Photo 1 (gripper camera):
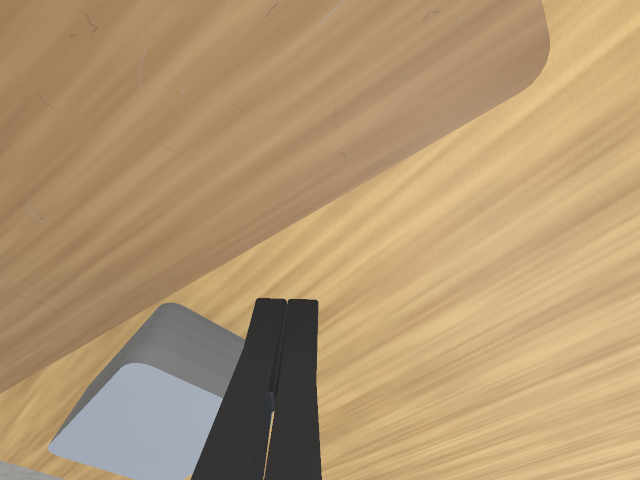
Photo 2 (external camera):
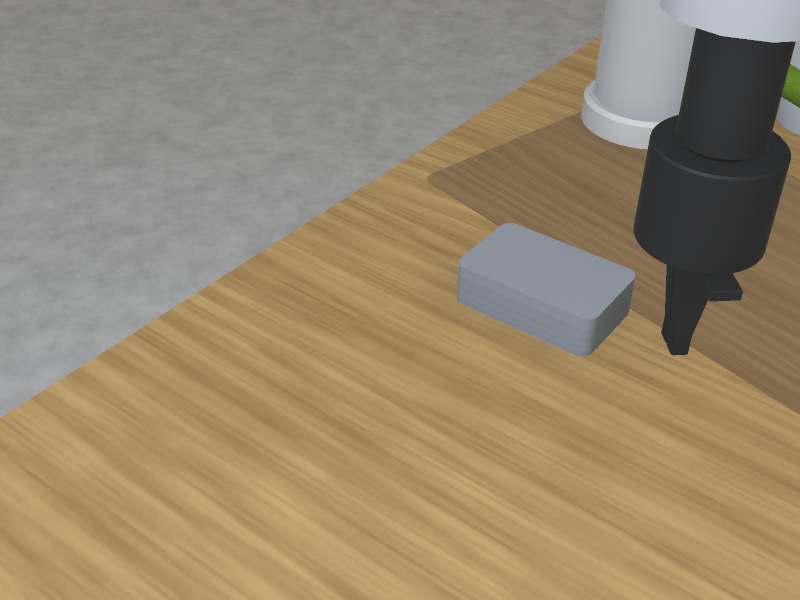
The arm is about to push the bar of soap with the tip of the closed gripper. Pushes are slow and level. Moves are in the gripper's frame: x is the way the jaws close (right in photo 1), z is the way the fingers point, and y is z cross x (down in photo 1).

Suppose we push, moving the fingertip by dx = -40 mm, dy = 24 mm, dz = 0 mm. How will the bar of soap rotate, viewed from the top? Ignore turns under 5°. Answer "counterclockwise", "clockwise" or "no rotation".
counterclockwise

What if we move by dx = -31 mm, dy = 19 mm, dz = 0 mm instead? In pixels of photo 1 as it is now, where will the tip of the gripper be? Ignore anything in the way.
[202, 344]

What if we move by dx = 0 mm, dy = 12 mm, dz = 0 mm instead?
[288, 332]

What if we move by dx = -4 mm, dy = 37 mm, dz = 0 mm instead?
[281, 376]

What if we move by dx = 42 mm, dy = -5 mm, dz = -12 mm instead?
[432, 331]

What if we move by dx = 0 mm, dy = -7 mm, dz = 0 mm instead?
[286, 292]
